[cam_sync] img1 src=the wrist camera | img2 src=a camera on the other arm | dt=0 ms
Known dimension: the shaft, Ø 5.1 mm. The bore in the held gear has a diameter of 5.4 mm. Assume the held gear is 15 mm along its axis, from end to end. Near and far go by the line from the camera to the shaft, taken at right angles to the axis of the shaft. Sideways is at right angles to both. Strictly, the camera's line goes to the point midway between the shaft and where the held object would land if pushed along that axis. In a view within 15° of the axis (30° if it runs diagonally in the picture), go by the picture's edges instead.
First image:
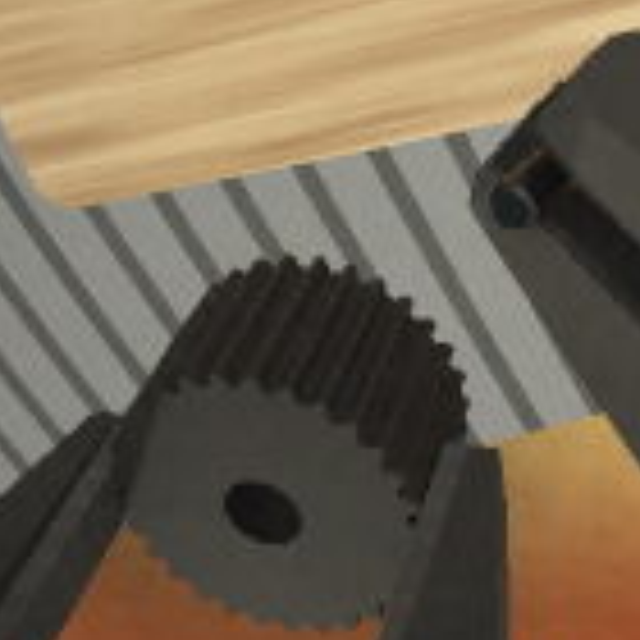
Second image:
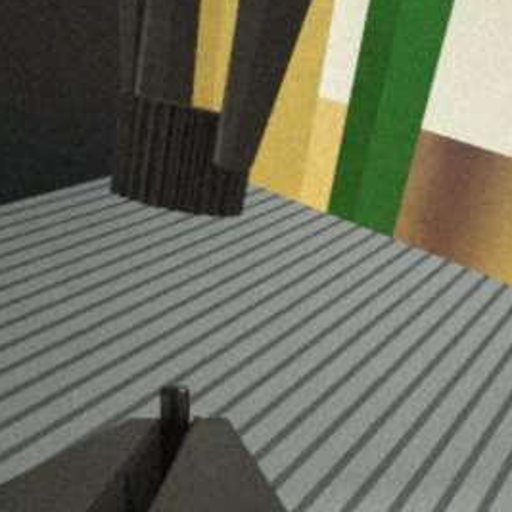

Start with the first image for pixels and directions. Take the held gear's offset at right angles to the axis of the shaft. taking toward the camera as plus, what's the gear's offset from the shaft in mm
+1 mm
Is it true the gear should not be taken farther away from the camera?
No
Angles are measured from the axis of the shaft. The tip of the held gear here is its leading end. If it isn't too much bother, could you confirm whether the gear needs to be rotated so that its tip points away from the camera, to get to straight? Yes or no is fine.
No
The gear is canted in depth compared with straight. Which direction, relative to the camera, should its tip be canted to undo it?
Toward the camera
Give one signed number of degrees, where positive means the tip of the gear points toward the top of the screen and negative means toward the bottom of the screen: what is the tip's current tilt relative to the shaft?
13
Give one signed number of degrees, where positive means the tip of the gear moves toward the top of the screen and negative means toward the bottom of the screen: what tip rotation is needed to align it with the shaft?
-13
